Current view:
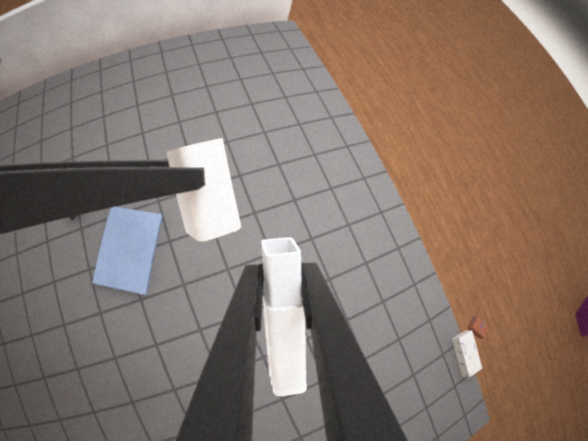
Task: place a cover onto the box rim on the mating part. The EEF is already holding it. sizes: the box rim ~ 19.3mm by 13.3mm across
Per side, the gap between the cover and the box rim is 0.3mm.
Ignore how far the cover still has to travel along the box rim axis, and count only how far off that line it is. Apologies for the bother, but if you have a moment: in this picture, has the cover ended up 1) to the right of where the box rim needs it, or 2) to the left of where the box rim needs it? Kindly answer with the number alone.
2
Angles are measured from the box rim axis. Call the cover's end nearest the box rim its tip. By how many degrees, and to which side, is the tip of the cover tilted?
8.2° to the right
